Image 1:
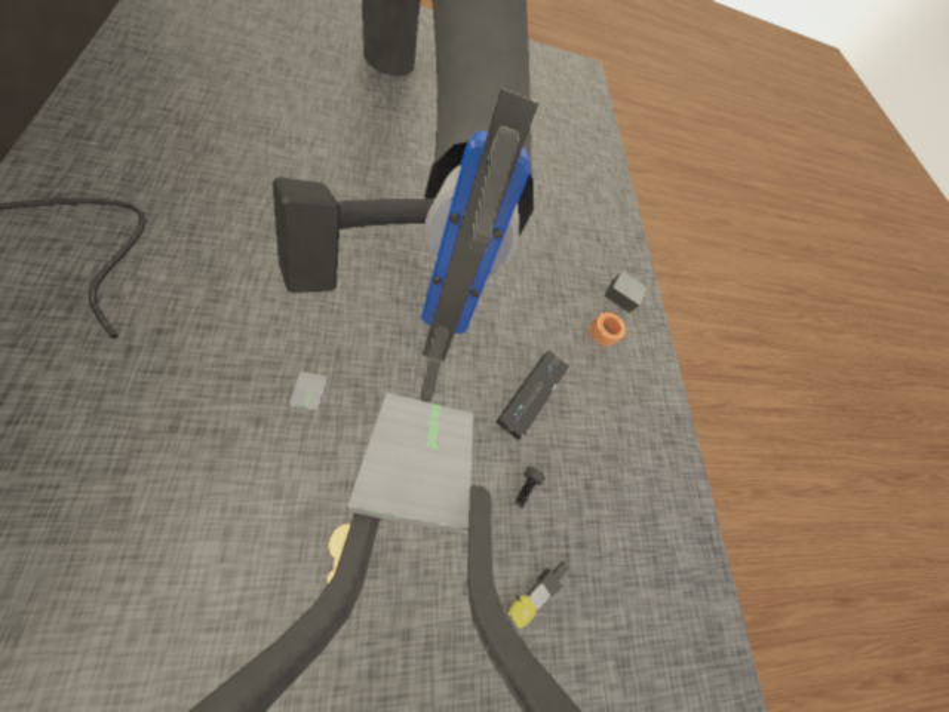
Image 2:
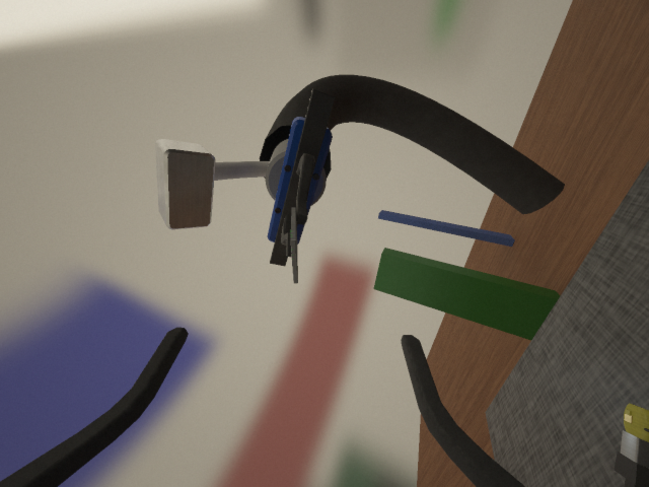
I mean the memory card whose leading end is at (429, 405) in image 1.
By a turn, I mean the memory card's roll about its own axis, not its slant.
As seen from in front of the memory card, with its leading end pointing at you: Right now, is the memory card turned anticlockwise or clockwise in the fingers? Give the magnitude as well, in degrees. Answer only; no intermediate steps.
17° anticlockwise
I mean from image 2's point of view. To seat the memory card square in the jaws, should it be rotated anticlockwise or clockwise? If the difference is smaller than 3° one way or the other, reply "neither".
Clockwise
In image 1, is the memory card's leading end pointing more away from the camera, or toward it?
Away
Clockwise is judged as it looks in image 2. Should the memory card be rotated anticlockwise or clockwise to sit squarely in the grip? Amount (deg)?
17° clockwise
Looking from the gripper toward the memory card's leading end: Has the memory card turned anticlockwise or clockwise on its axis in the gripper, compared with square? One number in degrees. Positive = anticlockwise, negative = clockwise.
-17
